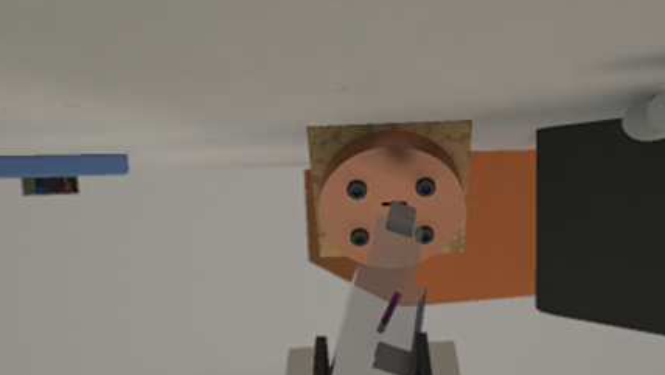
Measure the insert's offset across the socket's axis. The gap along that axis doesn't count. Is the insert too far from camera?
No

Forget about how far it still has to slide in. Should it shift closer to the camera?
No

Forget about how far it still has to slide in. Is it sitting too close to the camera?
Yes

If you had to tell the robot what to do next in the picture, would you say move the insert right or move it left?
I'd say move it left.

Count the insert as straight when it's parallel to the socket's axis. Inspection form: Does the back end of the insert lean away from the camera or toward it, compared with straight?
The back end leans 2.3° away from the camera.

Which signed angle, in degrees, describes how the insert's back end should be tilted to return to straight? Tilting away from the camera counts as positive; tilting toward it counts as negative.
-2.3°

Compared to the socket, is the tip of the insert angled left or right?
Right.

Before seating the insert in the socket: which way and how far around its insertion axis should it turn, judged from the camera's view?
counterclockwise 19.5°
